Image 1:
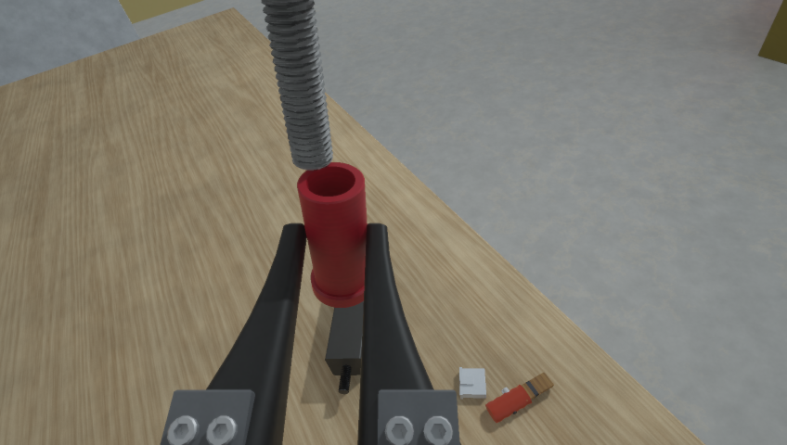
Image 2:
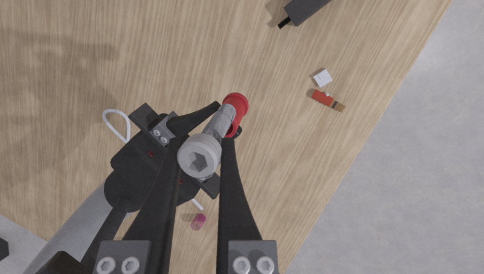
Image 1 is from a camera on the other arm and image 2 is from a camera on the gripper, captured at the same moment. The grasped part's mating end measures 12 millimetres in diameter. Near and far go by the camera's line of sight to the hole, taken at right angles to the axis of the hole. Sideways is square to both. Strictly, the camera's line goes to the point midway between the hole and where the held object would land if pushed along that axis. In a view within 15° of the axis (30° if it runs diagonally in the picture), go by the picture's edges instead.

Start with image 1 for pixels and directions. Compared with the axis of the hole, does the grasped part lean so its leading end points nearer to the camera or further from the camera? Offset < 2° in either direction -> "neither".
neither

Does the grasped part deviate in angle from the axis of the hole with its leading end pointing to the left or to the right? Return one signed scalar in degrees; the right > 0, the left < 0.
0.2

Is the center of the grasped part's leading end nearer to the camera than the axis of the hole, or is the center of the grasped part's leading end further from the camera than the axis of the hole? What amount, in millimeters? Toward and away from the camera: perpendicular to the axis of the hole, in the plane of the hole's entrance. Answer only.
further, 10.8 mm

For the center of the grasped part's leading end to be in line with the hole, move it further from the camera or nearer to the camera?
nearer

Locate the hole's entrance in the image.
[330, 180]

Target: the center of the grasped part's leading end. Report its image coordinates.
[313, 159]

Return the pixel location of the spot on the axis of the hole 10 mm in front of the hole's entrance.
[327, 150]

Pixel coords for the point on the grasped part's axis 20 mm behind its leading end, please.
[302, 94]

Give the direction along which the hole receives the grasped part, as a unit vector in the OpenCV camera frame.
[0.00, 0.73, 0.68]

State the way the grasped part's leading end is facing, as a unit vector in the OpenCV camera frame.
[0.01, 0.74, 0.67]

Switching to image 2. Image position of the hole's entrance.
[223, 126]

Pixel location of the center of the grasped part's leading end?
[227, 111]

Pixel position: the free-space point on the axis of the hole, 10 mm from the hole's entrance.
[219, 133]

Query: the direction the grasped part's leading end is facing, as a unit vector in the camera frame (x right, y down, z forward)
[0.16, -0.42, 0.89]

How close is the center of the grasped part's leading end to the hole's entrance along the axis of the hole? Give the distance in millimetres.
0.3 mm

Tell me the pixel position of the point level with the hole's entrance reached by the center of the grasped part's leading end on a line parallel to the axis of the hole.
[227, 111]

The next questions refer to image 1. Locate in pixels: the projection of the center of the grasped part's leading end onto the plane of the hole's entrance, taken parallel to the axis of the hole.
[313, 160]
